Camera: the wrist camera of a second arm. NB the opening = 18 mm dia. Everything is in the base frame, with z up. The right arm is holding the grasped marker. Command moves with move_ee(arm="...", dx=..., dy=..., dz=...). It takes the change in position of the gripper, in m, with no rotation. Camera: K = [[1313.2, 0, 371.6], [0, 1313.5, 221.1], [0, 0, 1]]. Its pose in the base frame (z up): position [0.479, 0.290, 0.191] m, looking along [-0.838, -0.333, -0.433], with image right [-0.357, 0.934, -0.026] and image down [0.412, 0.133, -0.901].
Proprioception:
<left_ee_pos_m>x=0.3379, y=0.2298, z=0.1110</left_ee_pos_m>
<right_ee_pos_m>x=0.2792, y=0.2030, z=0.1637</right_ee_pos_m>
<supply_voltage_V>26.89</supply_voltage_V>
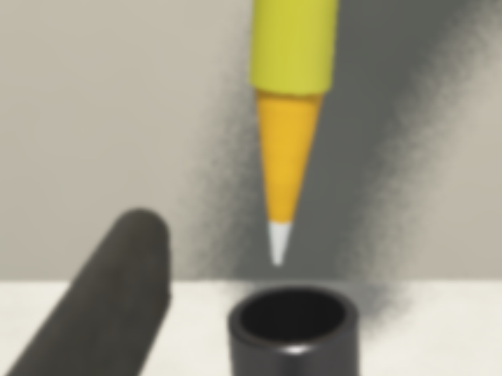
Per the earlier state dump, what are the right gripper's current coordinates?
x=0.2792, y=0.2030, z=0.1637
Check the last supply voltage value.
26.89 V
